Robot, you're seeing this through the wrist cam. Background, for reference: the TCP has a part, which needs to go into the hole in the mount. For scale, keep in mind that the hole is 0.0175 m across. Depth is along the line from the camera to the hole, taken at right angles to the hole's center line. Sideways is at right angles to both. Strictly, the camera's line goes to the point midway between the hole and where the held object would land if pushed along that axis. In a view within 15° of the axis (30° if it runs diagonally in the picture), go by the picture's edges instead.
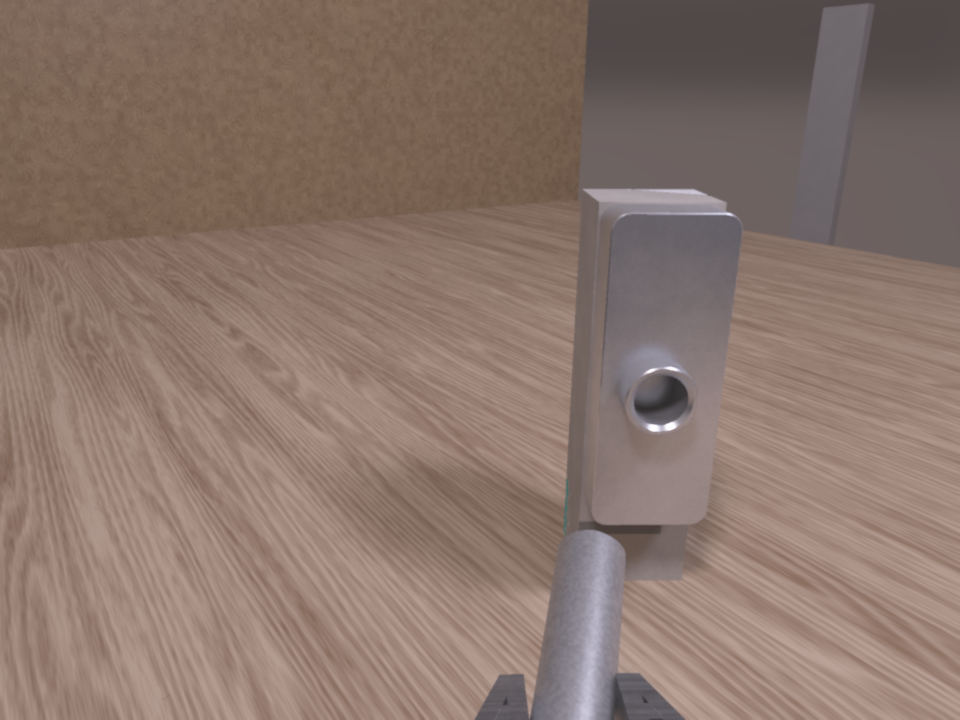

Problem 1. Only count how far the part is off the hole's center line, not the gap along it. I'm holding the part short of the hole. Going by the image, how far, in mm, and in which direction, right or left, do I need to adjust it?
32 mm, right
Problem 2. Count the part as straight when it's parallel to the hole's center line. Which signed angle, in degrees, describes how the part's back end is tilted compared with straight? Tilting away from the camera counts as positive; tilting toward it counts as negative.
+9°
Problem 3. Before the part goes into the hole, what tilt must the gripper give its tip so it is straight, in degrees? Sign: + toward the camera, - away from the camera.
-9°
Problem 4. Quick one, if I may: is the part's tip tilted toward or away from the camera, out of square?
Toward
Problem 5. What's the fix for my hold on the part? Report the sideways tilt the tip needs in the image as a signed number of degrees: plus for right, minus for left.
-19°
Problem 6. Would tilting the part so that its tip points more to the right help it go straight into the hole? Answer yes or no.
no
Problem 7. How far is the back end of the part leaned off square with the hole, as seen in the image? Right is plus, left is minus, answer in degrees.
-19°
